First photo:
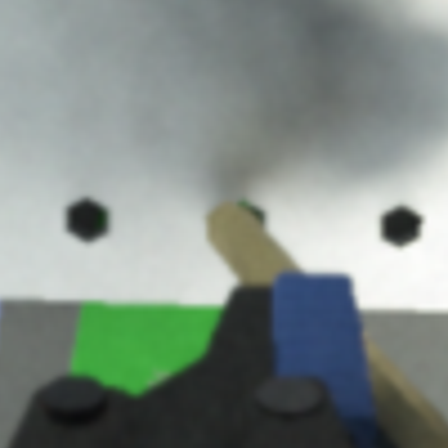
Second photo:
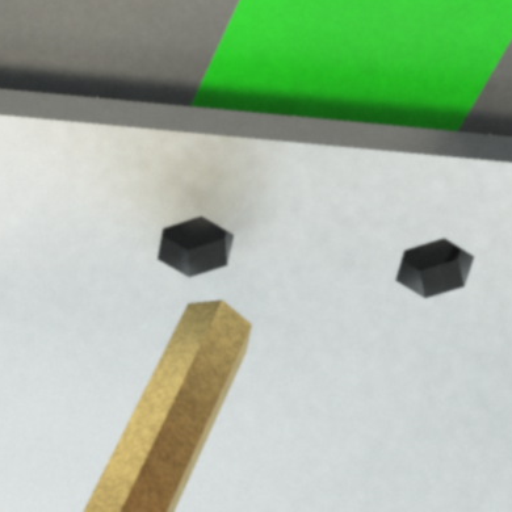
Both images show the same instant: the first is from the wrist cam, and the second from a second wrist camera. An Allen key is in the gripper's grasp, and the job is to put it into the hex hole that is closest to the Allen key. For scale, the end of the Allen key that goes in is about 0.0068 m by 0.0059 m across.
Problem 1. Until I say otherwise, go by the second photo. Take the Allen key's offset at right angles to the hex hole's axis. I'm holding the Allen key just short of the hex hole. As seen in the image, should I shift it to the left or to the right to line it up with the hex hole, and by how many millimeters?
To the left, 2 mm
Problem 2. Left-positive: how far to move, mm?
2 mm
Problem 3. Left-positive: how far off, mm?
-2 mm
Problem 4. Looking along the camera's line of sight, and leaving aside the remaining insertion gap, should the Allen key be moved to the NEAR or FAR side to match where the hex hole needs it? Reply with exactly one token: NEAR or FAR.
NEAR
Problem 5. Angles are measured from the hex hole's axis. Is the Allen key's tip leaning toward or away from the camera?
It's leaning away from the camera.
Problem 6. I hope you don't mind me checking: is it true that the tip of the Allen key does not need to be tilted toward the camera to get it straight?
No
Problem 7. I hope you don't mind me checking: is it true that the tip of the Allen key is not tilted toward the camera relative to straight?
Yes
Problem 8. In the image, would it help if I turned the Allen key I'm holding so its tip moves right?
No
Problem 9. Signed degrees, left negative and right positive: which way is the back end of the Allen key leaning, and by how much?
-21°
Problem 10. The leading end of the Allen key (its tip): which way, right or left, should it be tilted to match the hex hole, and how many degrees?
Left, 21°
